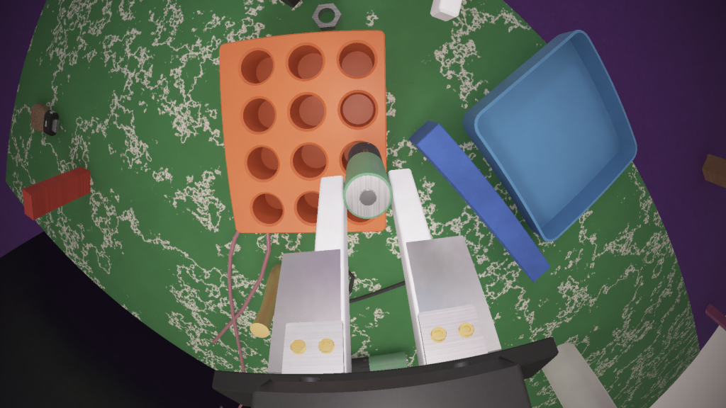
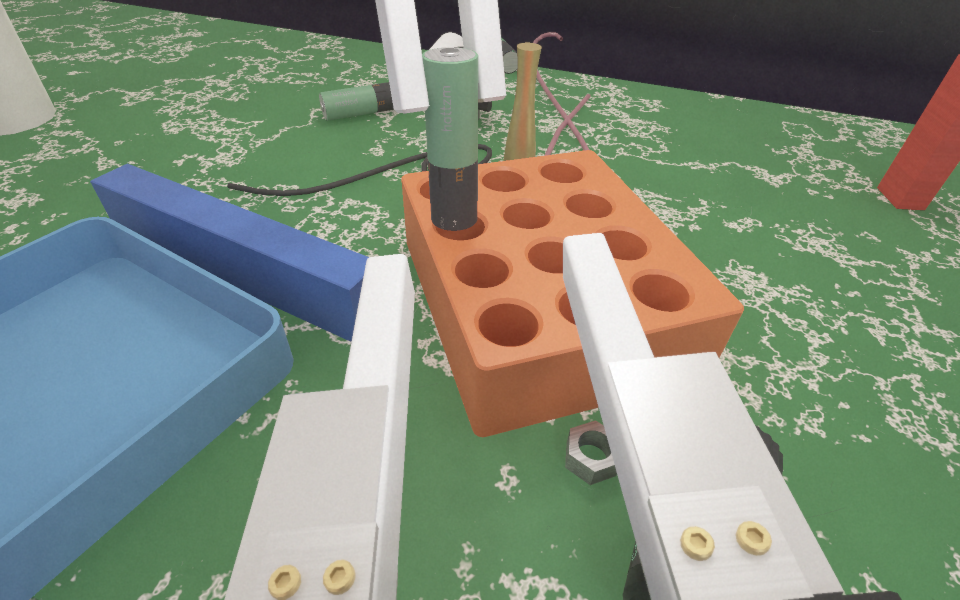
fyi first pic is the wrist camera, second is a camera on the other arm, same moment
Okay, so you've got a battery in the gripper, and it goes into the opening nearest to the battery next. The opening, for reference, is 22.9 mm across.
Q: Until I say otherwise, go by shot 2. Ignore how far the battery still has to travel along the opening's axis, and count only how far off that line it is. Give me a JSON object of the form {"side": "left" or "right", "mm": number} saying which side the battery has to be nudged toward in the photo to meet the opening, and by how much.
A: {"side": "right", "mm": 3}

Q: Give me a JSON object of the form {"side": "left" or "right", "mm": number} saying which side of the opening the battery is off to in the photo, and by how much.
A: {"side": "left", "mm": 3}

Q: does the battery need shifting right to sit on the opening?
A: yes

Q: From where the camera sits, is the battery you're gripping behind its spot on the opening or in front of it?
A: In front

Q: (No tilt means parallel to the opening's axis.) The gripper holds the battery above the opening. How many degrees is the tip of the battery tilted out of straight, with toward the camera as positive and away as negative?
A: +4°

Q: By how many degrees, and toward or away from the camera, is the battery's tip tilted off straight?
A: 4 degrees, toward the camera.
